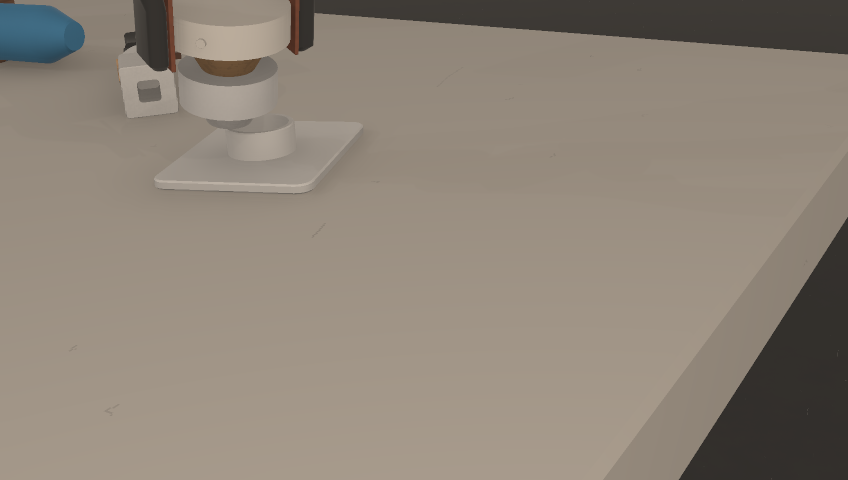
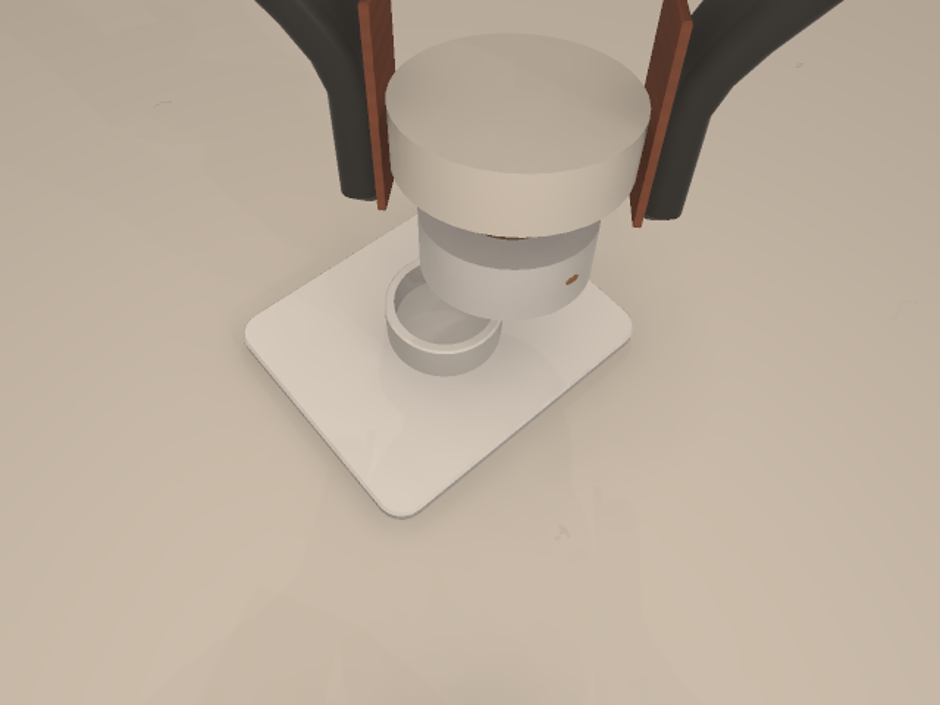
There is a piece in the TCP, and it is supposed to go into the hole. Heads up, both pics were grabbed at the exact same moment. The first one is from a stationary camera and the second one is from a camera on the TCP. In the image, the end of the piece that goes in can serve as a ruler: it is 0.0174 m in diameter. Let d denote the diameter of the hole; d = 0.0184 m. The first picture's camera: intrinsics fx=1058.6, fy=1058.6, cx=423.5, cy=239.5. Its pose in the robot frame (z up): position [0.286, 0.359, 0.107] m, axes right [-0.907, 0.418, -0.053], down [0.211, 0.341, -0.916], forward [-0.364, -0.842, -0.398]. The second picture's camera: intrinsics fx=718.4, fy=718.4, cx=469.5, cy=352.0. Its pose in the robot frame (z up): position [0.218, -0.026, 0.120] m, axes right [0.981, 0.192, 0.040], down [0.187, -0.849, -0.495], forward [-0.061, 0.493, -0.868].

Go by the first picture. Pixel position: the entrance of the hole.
(259, 123)
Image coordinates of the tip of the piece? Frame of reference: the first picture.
(229, 119)
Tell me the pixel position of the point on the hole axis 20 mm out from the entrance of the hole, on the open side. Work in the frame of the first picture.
(251, 60)
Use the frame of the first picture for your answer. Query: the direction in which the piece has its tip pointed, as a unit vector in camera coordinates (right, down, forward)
[-0.07, 0.85, 0.52]
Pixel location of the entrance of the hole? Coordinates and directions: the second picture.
(444, 300)
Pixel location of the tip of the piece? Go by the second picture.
(503, 285)
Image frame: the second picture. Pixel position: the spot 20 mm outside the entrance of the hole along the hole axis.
(445, 229)
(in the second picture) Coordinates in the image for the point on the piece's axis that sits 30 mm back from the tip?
(514, 137)
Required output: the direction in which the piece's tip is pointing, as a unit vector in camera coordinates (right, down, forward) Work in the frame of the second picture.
[-0.02, 0.65, 0.76]
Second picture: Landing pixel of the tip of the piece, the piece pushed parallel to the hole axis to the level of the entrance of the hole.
(501, 297)
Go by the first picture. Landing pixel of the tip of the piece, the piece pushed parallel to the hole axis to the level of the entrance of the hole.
(230, 131)
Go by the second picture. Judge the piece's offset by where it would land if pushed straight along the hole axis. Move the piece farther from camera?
No
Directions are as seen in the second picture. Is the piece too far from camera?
Yes
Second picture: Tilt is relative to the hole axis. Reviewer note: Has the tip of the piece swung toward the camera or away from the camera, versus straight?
The tip has swung 11° toward the camera.
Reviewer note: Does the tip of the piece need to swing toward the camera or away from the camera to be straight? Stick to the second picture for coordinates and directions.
The tip needs to swing 11° away from the camera.
